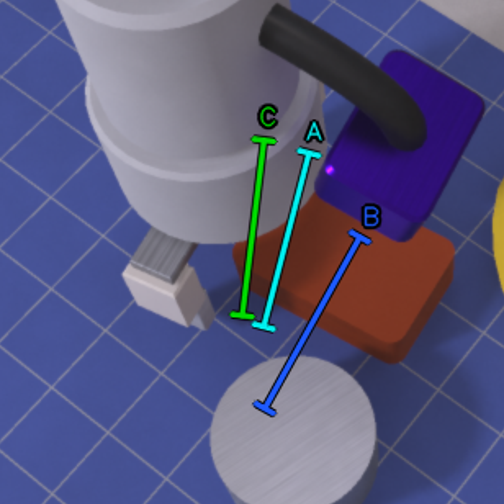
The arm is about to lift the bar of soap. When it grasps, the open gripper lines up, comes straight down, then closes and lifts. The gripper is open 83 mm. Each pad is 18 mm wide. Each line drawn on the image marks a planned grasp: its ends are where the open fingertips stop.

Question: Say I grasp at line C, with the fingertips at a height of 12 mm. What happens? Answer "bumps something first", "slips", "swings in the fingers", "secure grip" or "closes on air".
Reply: slips
